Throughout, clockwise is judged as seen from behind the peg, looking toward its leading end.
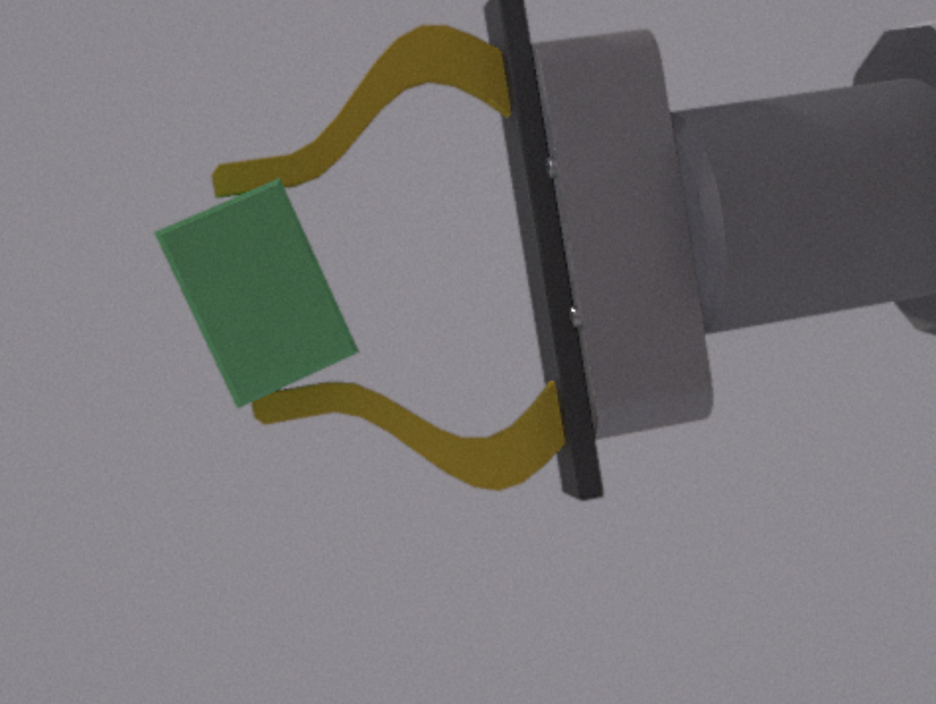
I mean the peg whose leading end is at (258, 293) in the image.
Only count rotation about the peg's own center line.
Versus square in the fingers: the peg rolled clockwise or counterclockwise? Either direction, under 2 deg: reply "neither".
Clockwise
